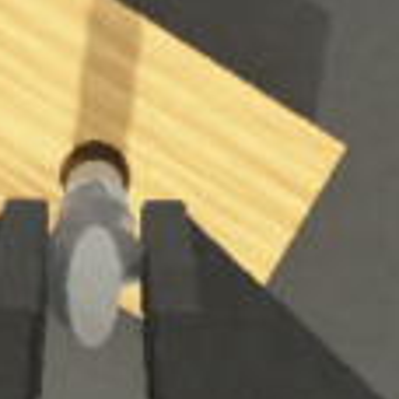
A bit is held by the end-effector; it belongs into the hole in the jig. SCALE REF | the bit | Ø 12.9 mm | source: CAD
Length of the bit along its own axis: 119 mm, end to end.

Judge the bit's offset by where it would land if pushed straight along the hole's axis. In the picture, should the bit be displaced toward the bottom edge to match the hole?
No
